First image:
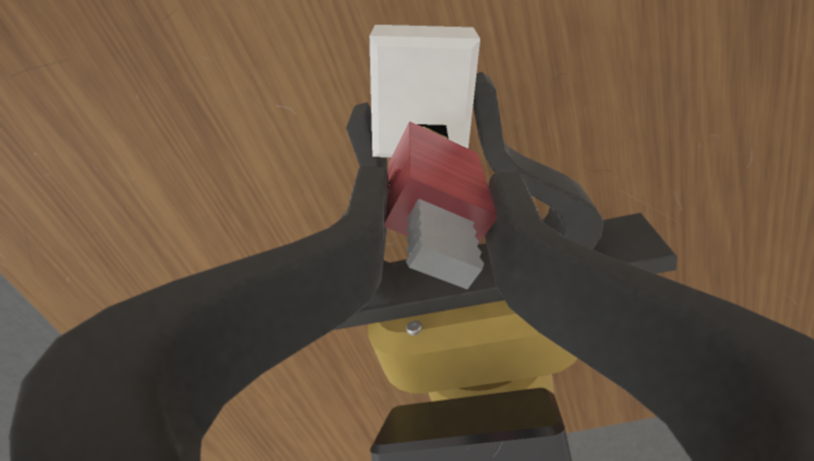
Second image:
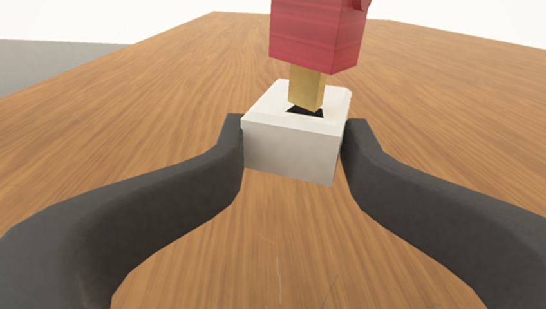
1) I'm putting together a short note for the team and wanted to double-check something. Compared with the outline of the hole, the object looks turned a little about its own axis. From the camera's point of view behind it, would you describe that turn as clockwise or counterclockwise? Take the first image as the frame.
Clockwise
